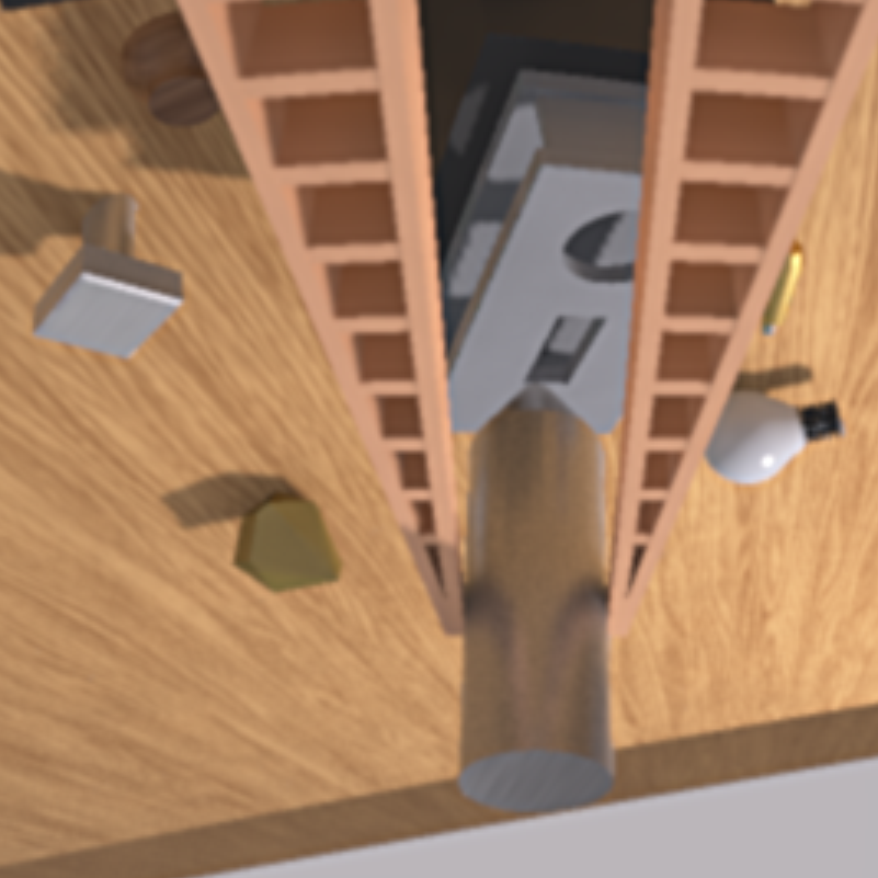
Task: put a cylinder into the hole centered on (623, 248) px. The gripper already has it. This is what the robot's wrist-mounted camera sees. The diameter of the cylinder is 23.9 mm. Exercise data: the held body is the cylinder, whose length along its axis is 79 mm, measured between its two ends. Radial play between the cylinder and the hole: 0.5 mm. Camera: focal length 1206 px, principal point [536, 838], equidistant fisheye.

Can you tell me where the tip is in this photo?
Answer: [535, 394]

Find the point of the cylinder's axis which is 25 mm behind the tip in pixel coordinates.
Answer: [535, 499]

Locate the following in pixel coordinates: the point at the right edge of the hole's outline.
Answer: [684, 238]

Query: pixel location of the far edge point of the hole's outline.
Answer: [627, 281]

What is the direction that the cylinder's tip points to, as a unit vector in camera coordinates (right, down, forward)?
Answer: [0.00, -0.93, 0.36]

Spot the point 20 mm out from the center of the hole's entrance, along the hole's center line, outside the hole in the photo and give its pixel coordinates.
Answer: [641, 328]

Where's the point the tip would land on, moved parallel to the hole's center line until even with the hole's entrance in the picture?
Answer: [511, 258]

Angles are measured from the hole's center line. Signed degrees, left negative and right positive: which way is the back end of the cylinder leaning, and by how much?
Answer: -7°

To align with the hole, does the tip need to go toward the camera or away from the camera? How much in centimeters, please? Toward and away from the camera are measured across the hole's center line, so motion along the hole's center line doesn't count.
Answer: away, 0.39 cm

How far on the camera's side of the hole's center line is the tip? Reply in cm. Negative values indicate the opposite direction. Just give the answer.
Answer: 0.39

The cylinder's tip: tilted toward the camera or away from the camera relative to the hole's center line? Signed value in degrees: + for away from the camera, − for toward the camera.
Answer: 13

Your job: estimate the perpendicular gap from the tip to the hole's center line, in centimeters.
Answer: 2.25 cm
